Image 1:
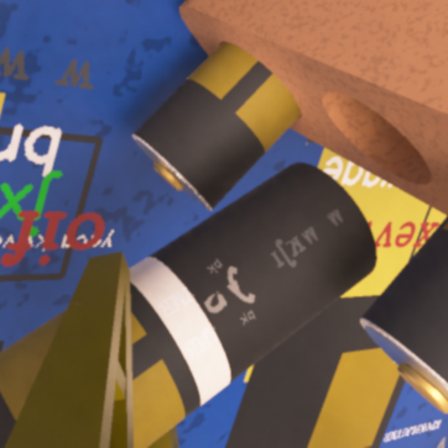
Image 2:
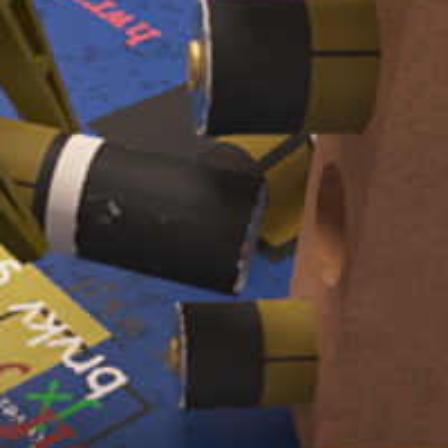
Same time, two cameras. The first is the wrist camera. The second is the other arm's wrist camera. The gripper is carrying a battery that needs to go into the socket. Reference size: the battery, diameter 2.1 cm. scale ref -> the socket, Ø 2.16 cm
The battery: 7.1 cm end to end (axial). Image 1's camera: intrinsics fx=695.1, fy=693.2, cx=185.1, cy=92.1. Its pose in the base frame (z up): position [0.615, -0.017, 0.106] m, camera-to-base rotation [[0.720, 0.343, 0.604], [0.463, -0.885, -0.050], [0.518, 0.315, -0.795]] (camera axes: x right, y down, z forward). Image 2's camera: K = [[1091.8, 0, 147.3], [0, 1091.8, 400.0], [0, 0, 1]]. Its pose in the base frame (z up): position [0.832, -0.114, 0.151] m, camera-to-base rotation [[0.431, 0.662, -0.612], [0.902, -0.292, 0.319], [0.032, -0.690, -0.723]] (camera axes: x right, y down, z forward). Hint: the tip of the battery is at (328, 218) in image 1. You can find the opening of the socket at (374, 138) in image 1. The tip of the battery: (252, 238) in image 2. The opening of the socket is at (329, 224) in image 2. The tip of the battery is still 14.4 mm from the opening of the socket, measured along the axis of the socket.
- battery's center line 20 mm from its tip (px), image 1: (232, 286)
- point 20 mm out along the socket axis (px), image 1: (292, 229)
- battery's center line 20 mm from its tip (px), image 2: (141, 211)
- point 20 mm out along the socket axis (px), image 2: (216, 227)
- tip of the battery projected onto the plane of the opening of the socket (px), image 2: (334, 236)
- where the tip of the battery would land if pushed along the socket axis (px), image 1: (385, 154)
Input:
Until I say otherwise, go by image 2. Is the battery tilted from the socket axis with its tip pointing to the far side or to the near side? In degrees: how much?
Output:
near side, 16°
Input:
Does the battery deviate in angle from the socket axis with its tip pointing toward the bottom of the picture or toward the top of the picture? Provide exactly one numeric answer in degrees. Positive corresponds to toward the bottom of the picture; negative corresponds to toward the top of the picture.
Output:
+15
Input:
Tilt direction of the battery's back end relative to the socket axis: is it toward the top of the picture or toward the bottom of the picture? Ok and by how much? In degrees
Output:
up, 15°
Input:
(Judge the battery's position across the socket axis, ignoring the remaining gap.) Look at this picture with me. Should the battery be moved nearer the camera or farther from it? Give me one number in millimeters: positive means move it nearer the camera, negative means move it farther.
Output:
-3.6 mm
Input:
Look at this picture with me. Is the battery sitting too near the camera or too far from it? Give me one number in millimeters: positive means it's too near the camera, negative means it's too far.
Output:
+3.6 mm
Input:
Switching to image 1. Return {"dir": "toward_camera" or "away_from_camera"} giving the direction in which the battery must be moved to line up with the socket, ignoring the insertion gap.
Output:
{"dir": "toward_camera"}
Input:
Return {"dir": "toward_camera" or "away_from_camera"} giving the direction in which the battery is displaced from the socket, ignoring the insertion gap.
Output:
{"dir": "away_from_camera"}
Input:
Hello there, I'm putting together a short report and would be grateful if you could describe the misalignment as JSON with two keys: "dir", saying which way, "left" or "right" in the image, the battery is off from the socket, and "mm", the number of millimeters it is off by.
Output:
{"dir": "right", "mm": 3.0}
